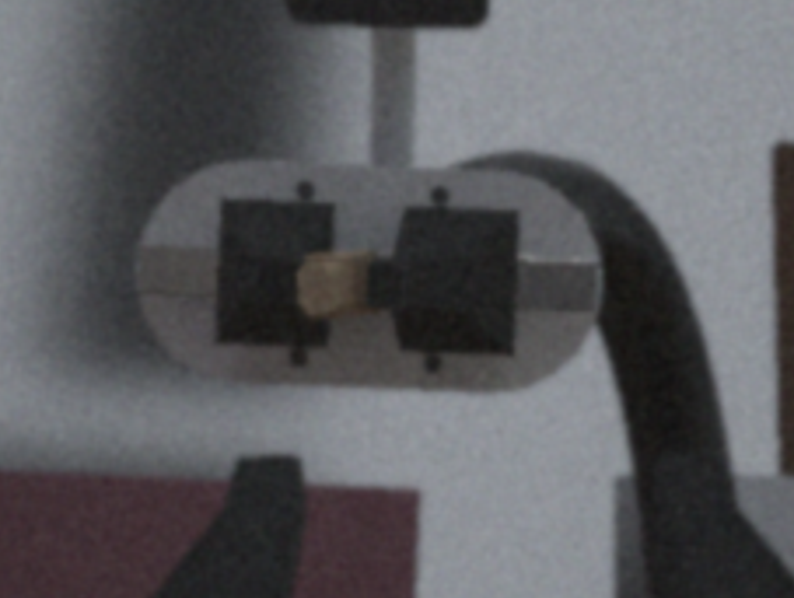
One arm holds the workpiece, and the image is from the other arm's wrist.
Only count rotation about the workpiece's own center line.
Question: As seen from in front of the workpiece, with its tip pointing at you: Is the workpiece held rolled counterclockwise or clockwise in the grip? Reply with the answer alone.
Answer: Counterclockwise

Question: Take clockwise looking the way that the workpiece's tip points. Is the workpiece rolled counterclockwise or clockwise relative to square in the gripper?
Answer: Clockwise

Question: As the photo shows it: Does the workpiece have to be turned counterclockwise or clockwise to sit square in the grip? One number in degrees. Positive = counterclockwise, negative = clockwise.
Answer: -7
